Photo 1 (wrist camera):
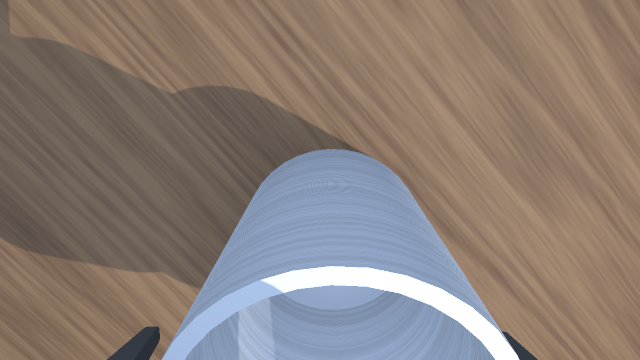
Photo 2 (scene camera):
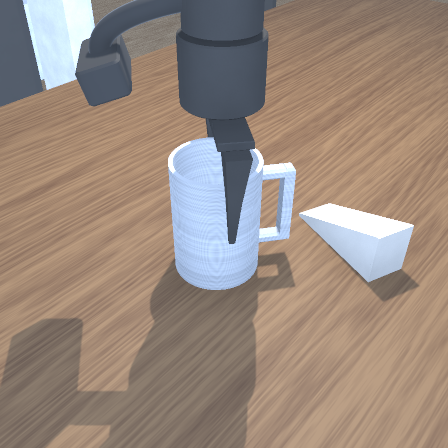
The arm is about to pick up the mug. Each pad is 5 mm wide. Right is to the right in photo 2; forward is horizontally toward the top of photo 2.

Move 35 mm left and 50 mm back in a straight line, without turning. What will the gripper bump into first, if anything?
The mug
